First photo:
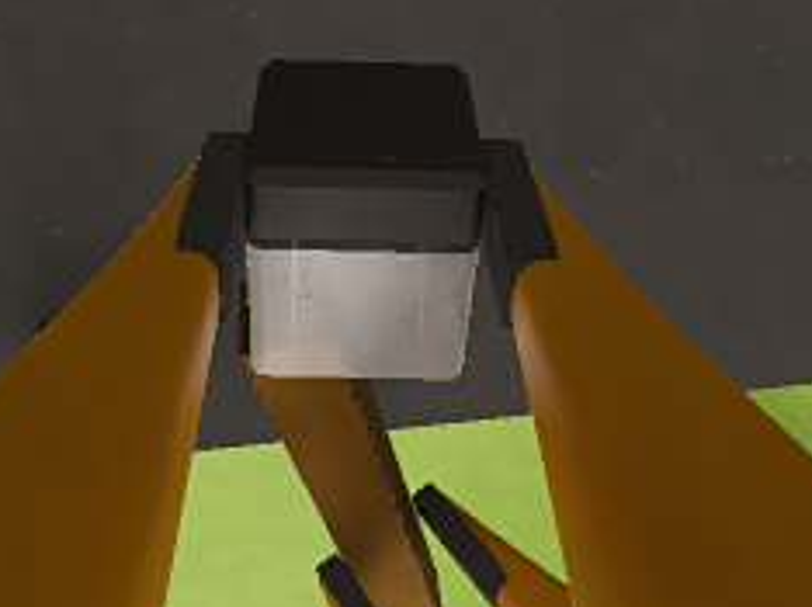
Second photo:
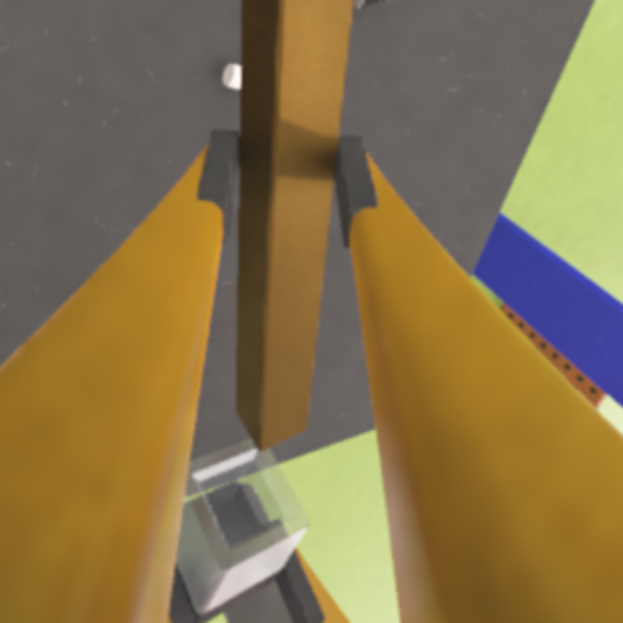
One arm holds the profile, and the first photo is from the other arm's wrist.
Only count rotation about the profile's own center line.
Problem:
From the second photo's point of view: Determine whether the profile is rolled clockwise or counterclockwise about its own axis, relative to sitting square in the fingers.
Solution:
counterclockwise
